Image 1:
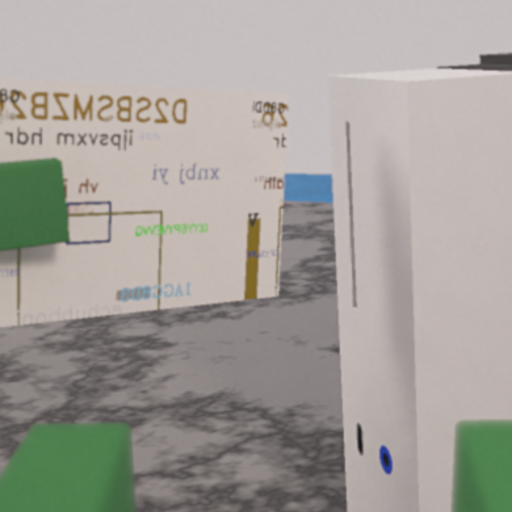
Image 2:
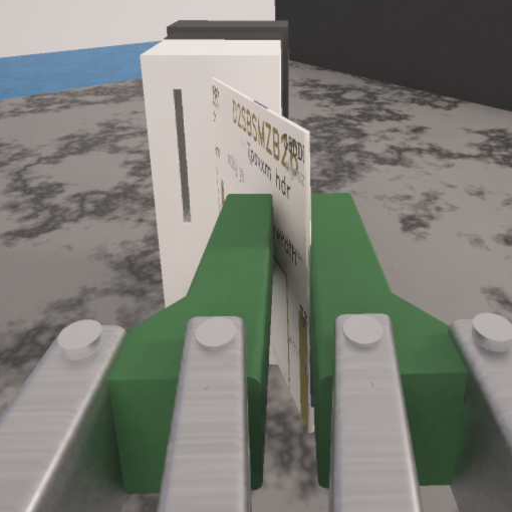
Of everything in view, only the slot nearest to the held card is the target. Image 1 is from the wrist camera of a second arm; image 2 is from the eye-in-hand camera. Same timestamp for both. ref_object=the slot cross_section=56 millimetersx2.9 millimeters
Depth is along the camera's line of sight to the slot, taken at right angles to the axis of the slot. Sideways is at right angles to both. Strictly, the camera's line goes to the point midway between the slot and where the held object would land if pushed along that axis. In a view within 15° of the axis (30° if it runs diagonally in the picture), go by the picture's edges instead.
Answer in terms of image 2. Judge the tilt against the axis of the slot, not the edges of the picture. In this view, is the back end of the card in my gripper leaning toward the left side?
No
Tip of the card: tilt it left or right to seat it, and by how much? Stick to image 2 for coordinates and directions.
Right by 13°
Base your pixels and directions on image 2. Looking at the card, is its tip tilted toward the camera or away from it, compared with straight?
away
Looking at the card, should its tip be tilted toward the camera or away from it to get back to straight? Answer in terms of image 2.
toward
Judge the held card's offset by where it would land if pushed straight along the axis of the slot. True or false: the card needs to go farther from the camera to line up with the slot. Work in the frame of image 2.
True
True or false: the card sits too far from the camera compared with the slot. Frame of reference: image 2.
False
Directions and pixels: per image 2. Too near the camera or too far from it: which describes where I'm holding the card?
Too near the camera.
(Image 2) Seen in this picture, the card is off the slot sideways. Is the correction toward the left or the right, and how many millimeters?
Toward the left, 11.2 mm
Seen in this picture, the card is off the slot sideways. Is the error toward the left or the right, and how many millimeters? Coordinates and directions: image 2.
Toward the right, 11.2 mm
